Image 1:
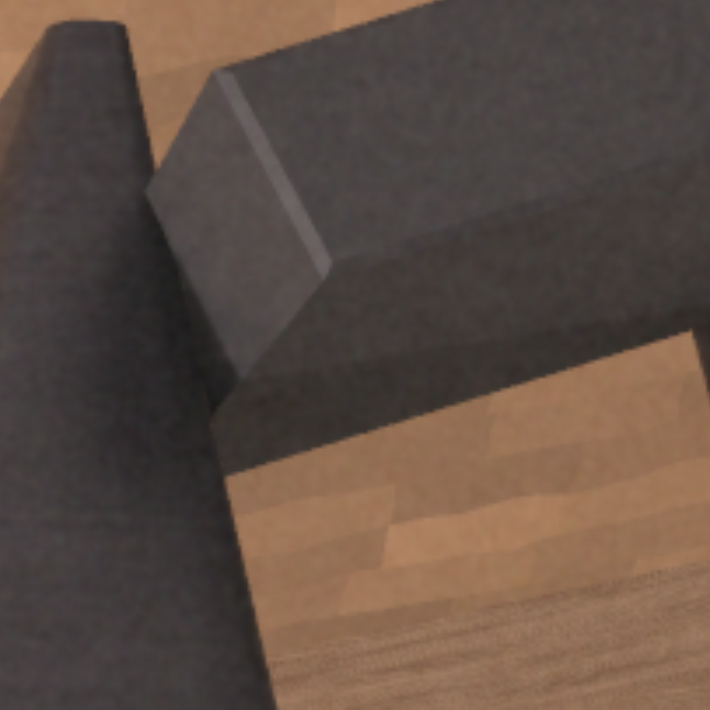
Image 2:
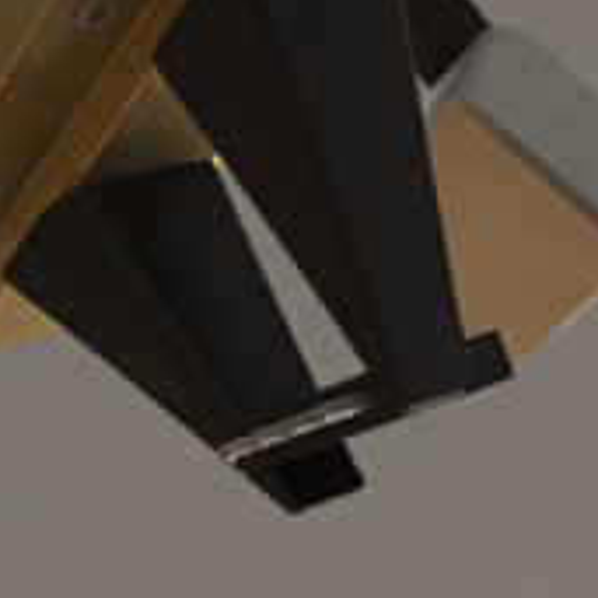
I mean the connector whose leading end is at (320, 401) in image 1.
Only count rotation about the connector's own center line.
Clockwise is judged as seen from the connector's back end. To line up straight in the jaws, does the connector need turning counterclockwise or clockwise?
clockwise
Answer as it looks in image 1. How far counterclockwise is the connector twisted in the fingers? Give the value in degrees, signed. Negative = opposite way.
17
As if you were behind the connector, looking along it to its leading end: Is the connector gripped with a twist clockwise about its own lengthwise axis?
no
